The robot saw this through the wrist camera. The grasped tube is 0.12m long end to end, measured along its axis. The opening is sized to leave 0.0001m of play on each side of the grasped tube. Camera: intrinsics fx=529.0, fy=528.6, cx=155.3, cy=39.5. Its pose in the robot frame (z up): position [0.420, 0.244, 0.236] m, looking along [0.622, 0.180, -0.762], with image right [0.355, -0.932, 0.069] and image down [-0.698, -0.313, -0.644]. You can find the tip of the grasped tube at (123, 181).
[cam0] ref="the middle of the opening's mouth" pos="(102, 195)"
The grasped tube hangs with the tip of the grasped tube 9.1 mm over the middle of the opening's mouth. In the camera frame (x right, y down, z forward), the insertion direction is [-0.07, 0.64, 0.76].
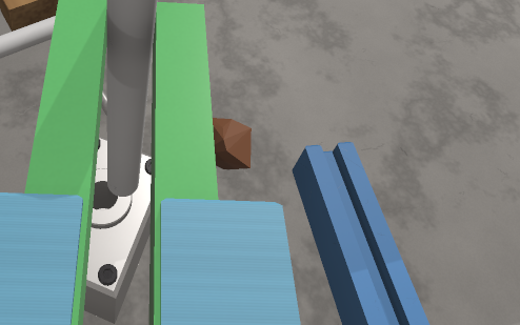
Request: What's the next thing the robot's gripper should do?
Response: Shift the grasped tube 8 mm to the left and 1 mm nearer to the camera. Then slide it straight in.
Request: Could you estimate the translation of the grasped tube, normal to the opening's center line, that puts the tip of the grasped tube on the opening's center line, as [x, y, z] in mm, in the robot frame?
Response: [-4.2, 6.6, 0.0]
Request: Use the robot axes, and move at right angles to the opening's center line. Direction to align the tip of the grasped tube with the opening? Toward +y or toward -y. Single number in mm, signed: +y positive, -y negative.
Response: 7
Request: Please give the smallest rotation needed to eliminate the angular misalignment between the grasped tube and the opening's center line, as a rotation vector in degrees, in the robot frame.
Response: [0, 0, 0]
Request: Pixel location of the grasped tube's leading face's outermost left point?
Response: (107, 181)
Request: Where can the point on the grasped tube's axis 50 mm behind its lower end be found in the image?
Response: (126, 107)
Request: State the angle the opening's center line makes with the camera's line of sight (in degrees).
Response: 24 deg
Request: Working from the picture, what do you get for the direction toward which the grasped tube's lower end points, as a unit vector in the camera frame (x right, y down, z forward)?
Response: [-0.07, 0.64, 0.76]
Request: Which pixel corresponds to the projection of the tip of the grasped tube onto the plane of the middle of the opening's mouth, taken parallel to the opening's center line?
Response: (122, 192)
